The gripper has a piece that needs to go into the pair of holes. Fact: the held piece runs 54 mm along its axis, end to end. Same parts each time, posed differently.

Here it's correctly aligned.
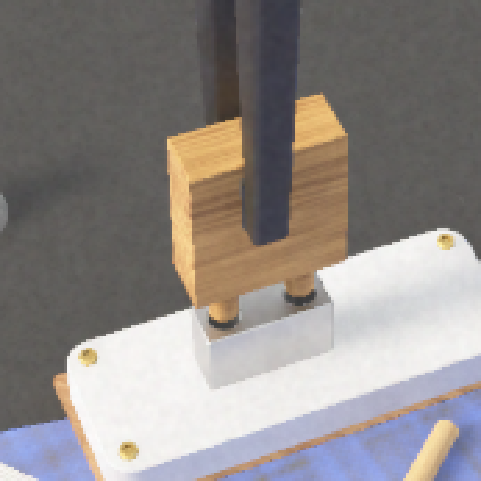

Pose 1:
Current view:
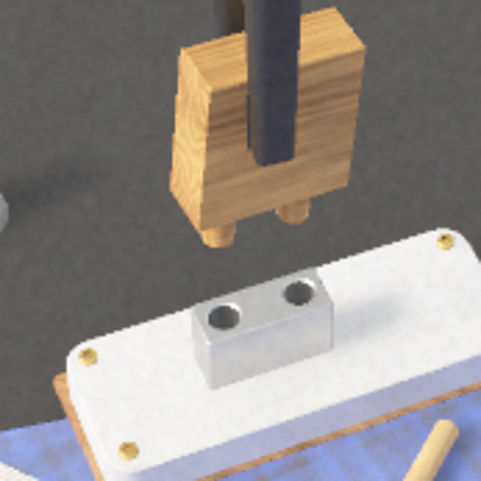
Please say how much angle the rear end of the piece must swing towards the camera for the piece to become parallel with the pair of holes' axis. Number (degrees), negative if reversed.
2
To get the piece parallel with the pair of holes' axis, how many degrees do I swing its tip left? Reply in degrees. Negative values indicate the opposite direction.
-5
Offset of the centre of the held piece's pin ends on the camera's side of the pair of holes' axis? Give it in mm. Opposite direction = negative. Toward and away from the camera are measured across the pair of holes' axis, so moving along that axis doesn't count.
2.9
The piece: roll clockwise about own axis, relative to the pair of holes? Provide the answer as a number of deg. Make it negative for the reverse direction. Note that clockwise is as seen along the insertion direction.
-5
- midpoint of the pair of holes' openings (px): [261, 304]
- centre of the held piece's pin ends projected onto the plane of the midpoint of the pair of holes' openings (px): [258, 313]

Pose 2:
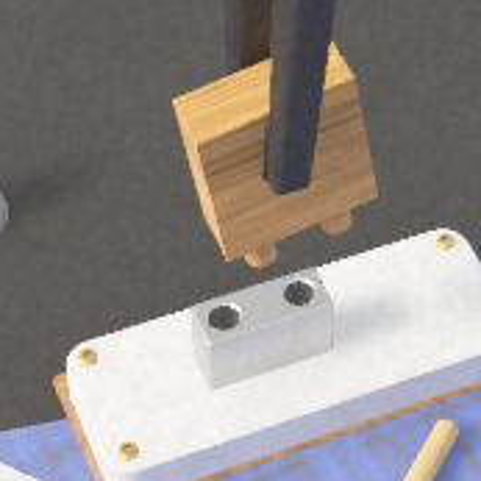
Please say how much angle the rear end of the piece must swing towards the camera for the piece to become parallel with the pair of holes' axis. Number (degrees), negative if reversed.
-5
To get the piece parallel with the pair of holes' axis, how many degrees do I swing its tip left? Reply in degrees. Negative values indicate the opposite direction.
8
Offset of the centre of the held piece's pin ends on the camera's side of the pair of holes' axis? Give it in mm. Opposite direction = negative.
-1.6
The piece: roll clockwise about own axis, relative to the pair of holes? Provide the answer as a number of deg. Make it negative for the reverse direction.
-1
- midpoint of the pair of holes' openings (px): [261, 304]
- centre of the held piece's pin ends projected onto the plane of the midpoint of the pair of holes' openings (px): [299, 297]

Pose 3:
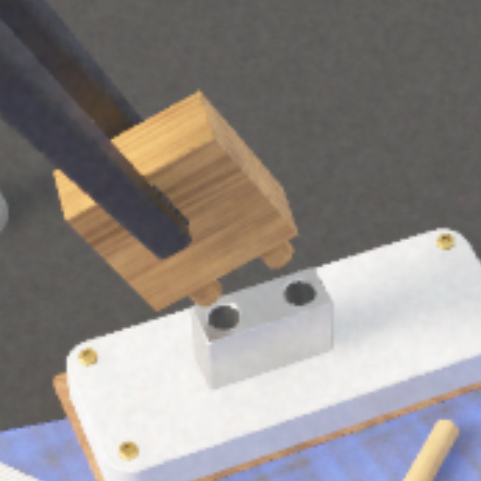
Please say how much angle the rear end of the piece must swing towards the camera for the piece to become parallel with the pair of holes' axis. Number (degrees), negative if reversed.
-8
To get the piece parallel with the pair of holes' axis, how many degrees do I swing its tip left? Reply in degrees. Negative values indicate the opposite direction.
26
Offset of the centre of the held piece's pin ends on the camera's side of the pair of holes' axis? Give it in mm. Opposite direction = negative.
1.2
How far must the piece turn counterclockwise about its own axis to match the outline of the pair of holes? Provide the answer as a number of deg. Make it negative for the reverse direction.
8
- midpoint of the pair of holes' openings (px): [261, 304]
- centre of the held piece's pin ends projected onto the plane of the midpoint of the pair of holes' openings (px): [245, 308]

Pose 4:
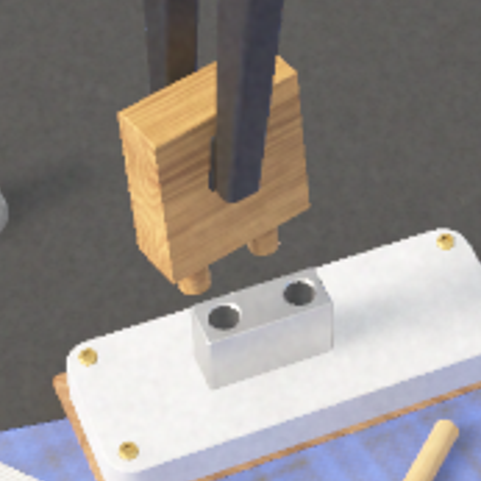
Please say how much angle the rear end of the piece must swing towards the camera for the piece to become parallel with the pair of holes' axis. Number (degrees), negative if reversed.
2
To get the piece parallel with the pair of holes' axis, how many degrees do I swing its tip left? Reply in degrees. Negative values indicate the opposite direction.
3
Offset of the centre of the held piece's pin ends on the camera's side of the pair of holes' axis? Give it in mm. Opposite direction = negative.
2.7
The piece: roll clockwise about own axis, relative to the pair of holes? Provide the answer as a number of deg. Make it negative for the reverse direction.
-14
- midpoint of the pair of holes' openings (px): [261, 304]
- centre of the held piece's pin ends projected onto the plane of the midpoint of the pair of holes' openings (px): [231, 314]

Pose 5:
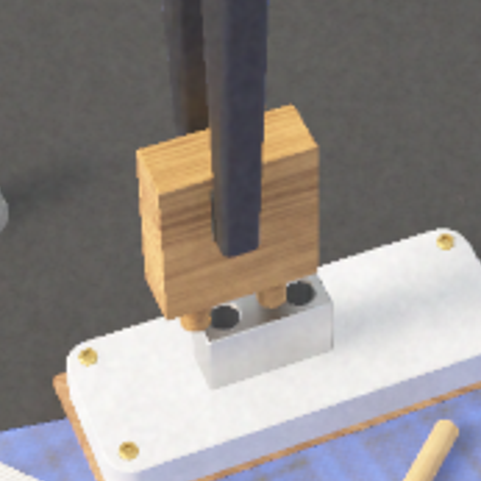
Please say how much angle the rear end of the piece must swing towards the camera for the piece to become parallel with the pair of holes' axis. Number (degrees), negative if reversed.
0
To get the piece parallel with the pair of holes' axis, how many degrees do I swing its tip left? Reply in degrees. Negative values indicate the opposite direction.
0
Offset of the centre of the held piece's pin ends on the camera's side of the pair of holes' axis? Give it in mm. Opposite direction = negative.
2.7
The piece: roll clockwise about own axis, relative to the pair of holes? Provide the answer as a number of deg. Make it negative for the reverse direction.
0
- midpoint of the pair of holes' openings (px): [261, 304]
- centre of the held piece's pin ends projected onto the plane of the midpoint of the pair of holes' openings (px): [233, 314]

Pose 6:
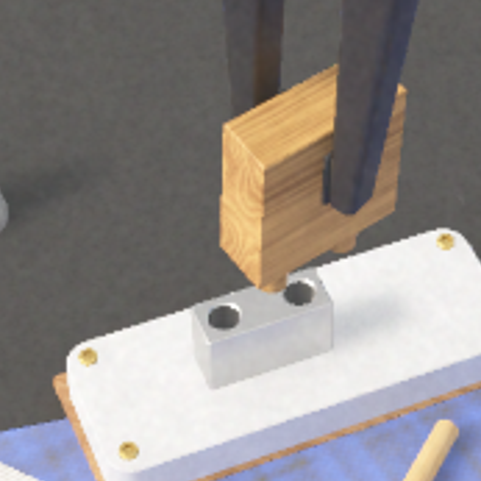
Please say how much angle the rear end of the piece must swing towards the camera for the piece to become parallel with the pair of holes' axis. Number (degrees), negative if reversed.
-6
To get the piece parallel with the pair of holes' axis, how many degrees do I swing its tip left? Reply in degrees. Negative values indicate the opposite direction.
-2
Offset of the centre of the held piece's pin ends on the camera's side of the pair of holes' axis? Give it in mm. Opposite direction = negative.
11.5
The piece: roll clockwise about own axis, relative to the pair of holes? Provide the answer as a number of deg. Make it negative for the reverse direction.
-14
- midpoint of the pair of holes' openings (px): [261, 304]
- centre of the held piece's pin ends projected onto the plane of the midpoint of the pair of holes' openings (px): [307, 340]

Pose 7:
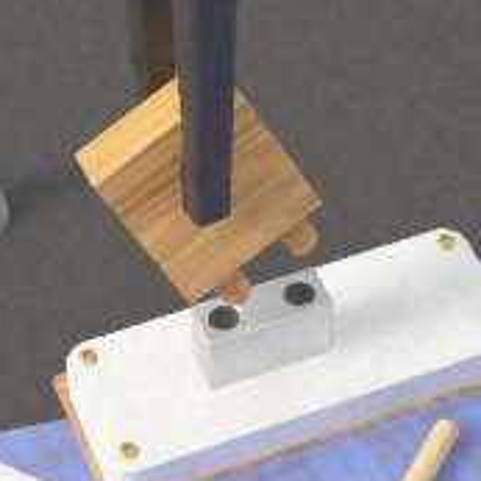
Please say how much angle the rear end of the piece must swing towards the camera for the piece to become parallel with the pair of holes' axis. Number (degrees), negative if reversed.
4
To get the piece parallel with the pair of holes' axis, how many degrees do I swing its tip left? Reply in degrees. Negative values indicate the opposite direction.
29
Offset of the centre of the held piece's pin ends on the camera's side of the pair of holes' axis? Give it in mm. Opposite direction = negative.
2.6
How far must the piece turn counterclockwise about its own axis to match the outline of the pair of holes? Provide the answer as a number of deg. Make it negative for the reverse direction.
-3
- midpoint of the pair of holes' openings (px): [261, 304]
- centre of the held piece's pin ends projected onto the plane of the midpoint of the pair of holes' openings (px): [273, 312]
